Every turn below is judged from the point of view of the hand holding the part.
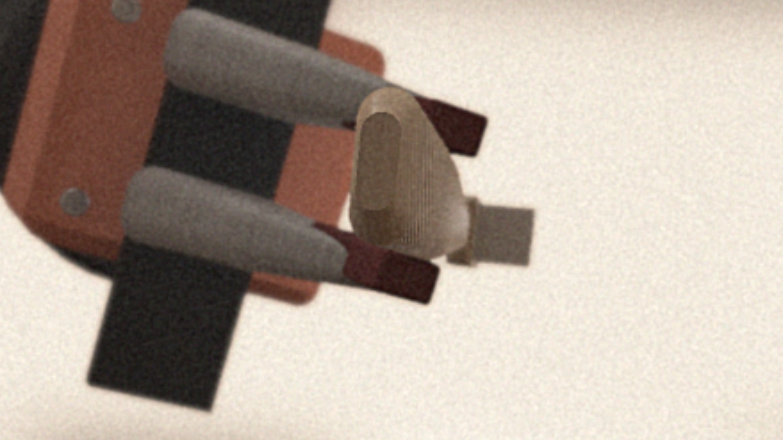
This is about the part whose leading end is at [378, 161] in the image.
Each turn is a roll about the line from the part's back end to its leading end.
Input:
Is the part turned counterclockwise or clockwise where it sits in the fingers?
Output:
Clockwise
